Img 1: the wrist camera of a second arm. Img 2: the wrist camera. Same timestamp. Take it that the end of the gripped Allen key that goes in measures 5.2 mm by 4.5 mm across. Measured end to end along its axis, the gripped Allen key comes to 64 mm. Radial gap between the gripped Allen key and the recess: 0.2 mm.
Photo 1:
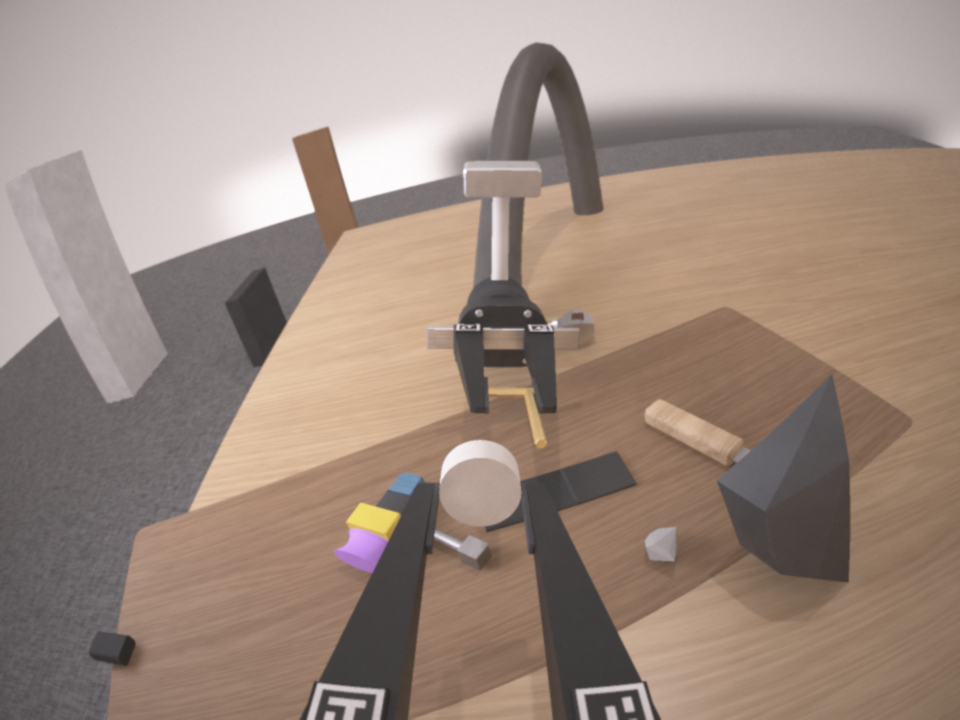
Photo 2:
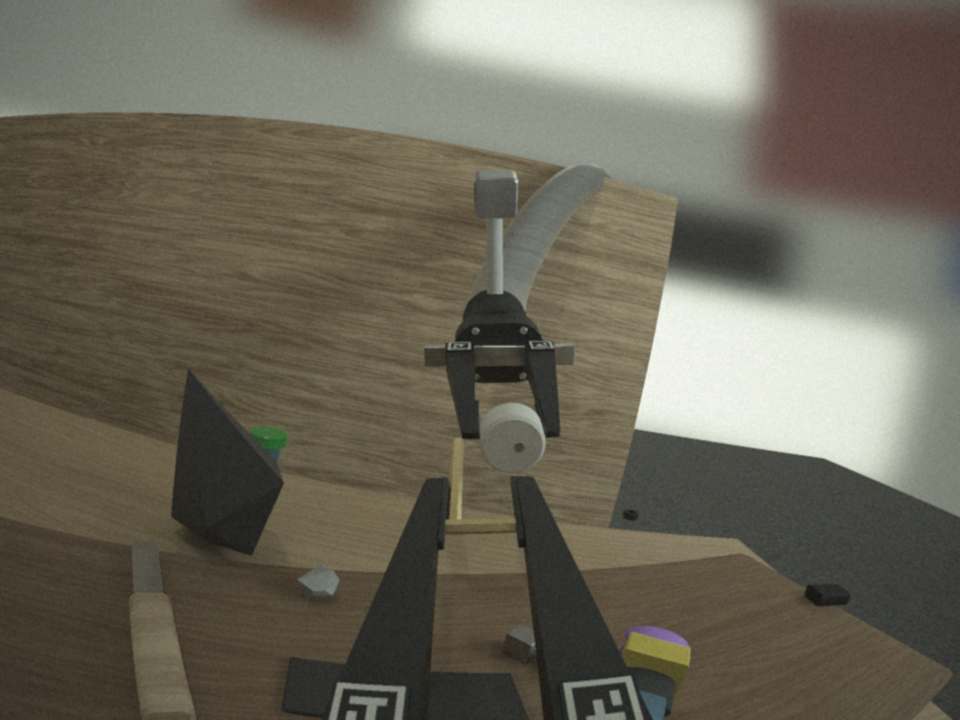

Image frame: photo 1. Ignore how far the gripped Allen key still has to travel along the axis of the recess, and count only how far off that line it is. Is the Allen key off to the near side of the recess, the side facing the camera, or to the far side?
near
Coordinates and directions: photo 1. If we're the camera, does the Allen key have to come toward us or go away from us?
away from us
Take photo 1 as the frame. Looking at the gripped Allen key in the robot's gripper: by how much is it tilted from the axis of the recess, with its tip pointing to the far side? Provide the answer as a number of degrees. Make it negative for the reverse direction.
-0.8
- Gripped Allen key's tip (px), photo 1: (541, 443)
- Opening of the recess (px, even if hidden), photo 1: (473, 474)
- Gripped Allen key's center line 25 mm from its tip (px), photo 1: (535, 419)
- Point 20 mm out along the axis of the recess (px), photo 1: (473, 451)
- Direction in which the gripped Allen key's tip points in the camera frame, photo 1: [0.00, 0.29, -0.96]
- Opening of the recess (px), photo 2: (519, 447)
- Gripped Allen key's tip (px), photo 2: (457, 441)
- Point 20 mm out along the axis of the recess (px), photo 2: (522, 469)
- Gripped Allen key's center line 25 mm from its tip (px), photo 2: (456, 471)
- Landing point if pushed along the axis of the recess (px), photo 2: (458, 432)
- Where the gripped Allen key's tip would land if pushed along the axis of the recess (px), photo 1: (543, 454)
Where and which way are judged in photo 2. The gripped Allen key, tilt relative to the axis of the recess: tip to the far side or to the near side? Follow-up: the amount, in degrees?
0.8 degrees to the near side
